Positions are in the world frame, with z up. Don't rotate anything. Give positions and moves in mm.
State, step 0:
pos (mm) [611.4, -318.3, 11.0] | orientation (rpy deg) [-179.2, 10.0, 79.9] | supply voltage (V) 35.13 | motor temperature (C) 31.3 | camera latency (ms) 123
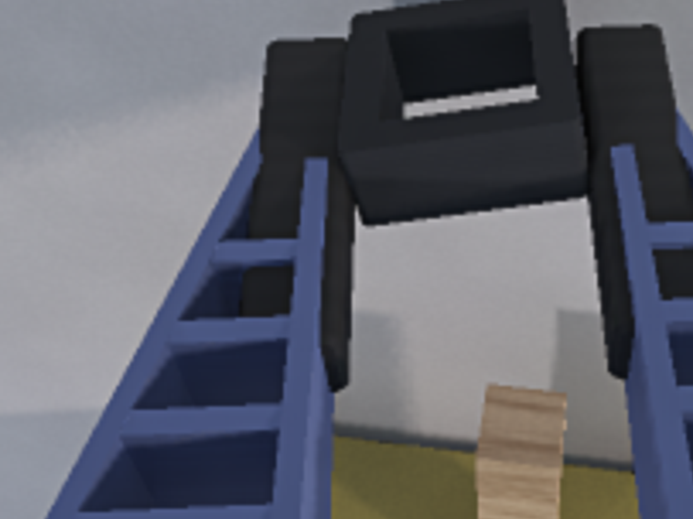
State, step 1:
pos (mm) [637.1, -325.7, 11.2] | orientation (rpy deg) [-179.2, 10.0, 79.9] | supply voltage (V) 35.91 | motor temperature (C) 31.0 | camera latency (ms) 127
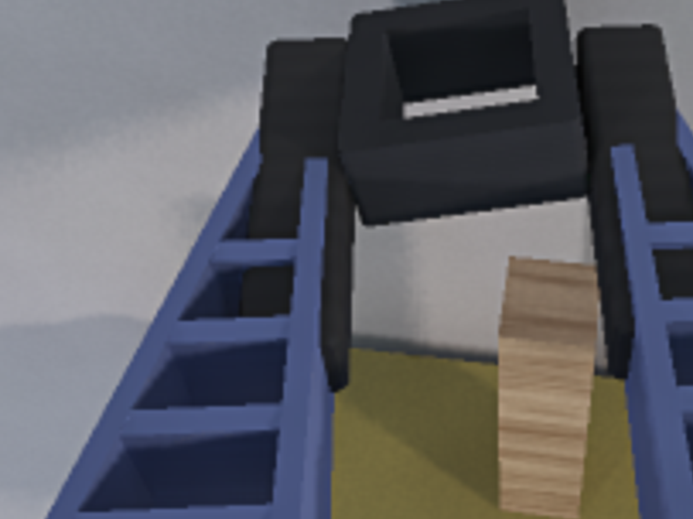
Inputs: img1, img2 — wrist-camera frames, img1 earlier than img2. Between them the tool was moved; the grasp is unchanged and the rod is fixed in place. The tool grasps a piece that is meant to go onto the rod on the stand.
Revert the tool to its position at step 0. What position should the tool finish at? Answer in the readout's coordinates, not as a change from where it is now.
[611.4, -318.3, 11.0]
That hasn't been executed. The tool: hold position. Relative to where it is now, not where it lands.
[0.0, 0.0, 0.0]
